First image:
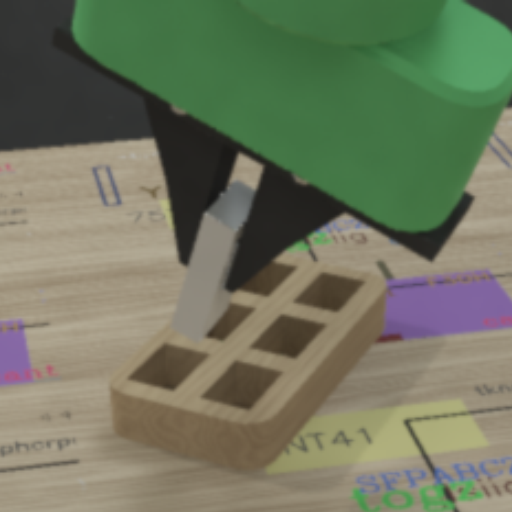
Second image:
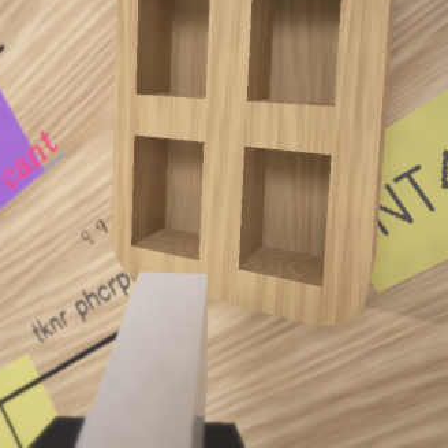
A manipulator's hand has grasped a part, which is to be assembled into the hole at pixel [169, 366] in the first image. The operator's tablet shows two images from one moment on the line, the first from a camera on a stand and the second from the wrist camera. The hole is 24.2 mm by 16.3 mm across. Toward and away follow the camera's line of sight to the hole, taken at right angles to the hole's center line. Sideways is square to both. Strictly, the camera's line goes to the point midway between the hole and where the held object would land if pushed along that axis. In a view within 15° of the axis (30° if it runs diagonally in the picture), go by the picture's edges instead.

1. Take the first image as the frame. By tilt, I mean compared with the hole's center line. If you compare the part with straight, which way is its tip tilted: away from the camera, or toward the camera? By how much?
Away from the camera, 20 degrees

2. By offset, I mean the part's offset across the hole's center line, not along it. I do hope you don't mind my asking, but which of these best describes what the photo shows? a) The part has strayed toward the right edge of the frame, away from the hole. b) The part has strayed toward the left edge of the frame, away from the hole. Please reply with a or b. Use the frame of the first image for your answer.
a

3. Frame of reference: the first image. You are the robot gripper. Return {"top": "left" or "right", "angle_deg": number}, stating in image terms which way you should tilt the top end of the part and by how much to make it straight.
{"top": "left", "angle_deg": 13}

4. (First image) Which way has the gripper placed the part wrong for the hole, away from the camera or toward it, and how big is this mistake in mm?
Toward the camera, 17.5 mm.

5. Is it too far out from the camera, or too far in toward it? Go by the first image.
Too far in toward the camera, 17.5 mm.
